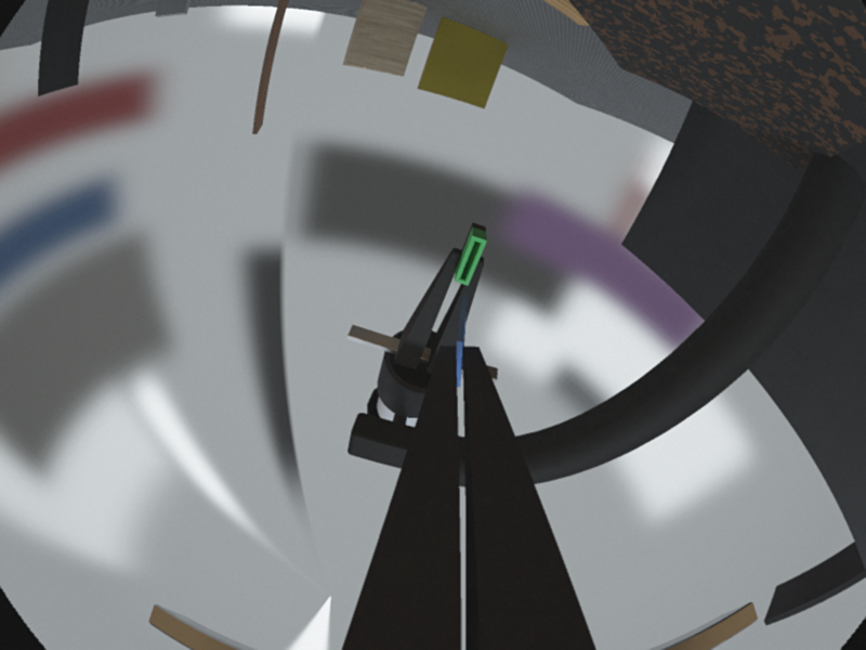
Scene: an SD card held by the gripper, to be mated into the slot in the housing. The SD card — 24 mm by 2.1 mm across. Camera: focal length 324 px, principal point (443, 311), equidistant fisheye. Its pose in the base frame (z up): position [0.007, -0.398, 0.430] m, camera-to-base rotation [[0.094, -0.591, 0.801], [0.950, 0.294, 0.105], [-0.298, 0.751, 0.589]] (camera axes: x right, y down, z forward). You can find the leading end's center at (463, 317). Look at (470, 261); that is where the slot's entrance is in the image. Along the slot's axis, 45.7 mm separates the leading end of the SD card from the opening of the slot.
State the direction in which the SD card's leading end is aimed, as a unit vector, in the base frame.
[1.00, 0.03, 0.03]
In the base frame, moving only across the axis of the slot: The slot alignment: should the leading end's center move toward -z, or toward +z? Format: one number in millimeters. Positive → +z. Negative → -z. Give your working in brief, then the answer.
Move to the right ≈ 1.9 mm, along [0.01, 0.95, -0.30]
Move away from the viewer ≈ -5.8 mm, along [-0.03, 0.30, 0.95]
z: 1.9 × -0.3 + -5.8 × 0.95 = -6.1 mm
Final answer: -6.1
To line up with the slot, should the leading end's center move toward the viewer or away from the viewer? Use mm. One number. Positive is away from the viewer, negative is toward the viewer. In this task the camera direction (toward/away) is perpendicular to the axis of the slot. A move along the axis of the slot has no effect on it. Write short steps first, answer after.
Leading end at (463, 317), slot at (470, 261)
Gap along the axis ≈ 45.7 mm
Pushed straight in, it lands at (466, 270)
Its miss has a component of 9.0 px away from the viewer
Scale that way ≈ 1.57 px/mm
Offset = 9.0 / 1.57 = 5.7 mm
Final answer: -5.7
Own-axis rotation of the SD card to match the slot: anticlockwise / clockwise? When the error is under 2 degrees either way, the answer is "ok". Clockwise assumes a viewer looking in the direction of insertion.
clockwise
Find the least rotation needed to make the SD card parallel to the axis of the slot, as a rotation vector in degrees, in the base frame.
[0, 0, -2]
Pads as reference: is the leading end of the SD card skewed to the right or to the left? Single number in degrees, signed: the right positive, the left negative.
5
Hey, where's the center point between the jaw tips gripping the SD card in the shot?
(459, 351)
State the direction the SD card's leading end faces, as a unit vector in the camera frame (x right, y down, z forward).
[0.11, -0.56, 0.82]
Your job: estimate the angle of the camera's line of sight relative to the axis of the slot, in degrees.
26
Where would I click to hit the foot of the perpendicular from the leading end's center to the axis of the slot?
(468, 306)
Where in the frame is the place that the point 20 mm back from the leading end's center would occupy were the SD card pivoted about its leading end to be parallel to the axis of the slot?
(462, 345)
